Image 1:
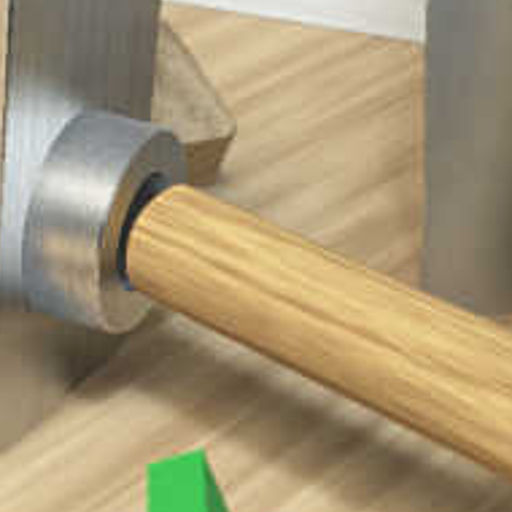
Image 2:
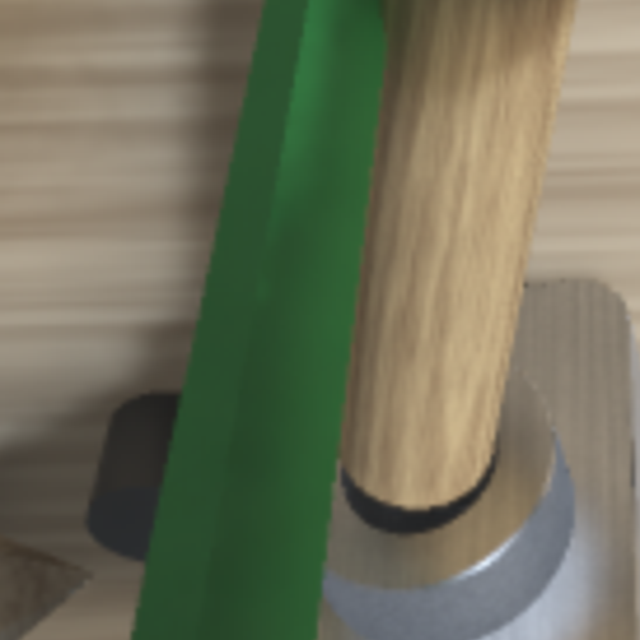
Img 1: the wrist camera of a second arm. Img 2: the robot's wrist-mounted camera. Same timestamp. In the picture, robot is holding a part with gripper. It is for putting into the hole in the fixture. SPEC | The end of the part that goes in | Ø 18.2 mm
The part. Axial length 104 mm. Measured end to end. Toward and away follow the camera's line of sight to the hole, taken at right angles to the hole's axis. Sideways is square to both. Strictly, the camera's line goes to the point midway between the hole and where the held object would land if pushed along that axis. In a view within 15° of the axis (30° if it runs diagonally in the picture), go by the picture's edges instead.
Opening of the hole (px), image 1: [144, 232]
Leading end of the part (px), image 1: [158, 236]
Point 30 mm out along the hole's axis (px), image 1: [325, 281]
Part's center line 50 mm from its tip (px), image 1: [417, 360]
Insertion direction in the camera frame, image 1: [-0.90, -0.28, 0.35]
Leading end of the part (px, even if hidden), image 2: [413, 447]
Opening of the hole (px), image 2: [419, 459]
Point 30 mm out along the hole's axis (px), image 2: [354, 298]
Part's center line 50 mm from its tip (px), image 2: [457, 148]
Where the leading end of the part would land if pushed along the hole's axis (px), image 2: [418, 458]
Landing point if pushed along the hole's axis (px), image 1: [144, 233]
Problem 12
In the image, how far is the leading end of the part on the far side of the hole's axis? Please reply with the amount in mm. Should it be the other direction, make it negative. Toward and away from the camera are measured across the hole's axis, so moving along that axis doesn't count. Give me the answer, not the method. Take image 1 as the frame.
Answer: 0.2
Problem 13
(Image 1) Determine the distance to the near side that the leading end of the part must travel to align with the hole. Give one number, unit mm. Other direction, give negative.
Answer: 0.2
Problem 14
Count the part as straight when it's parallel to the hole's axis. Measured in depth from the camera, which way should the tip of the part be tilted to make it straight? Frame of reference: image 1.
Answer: Toward the camera
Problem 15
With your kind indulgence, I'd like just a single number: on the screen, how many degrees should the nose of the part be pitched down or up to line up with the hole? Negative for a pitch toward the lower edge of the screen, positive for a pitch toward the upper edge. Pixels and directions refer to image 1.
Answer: -8.4°
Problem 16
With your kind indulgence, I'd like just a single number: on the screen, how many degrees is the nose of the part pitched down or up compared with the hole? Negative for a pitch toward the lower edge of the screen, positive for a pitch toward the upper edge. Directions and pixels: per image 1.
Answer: +8.4°
